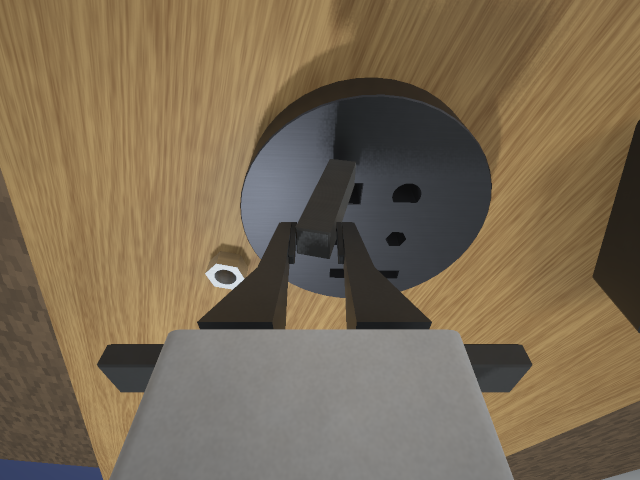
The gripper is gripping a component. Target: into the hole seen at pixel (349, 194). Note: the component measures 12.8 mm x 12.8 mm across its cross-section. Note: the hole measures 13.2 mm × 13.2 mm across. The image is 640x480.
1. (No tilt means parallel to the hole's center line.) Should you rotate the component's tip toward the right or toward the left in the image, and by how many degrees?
Toward the left, 14°
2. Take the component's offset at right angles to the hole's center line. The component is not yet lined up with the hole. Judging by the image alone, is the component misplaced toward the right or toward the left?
Toward the left
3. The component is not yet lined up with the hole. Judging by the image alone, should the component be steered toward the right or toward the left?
Toward the right
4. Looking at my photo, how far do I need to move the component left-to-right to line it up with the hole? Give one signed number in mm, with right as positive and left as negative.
+2.0 mm
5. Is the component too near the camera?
Yes
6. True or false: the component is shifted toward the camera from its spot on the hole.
True
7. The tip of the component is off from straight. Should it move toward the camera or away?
toward
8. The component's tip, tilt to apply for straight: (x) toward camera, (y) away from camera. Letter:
x
